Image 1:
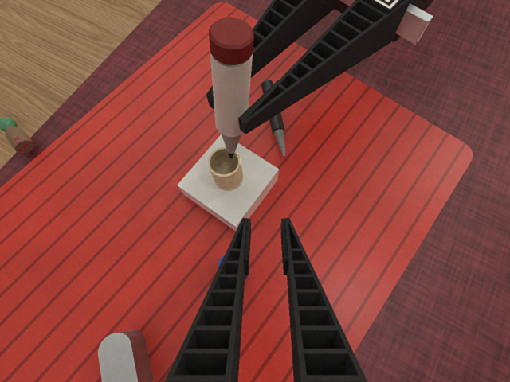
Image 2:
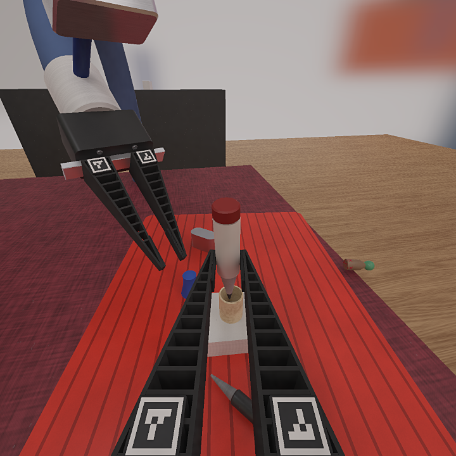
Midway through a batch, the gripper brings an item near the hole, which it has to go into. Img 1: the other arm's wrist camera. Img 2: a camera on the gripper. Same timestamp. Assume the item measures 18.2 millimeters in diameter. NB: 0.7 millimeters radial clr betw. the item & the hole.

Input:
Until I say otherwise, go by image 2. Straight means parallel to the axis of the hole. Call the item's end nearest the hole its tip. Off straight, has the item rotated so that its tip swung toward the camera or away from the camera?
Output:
Away from the camera
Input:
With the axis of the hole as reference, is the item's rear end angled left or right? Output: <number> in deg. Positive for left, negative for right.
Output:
1
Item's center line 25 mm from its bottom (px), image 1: [231, 137]
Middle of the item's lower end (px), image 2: [229, 298]
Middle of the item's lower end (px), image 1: [231, 157]
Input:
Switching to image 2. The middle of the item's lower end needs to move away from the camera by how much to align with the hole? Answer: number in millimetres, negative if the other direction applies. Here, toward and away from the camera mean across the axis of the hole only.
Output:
5.5
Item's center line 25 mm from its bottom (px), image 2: [228, 280]
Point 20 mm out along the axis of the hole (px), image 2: [231, 277]
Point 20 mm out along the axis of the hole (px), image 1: [220, 147]
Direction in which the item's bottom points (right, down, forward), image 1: [-0.10, 0.42, 0.90]
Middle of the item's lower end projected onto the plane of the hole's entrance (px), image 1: [231, 157]
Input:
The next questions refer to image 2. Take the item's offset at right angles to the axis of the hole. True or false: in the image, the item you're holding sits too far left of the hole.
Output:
True
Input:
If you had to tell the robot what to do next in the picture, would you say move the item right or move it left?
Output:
I'd say move it right.
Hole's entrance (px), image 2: [231, 293]
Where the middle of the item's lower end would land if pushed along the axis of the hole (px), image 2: [229, 298]
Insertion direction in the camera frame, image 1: [0.00, 0.35, 0.94]
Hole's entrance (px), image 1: [224, 161]
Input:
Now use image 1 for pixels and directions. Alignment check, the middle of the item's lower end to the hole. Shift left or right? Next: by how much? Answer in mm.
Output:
5.5 mm left
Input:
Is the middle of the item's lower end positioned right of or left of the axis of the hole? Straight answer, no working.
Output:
Right
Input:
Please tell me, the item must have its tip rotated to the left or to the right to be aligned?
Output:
To the right.
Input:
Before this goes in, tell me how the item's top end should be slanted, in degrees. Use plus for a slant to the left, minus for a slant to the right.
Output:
+7°
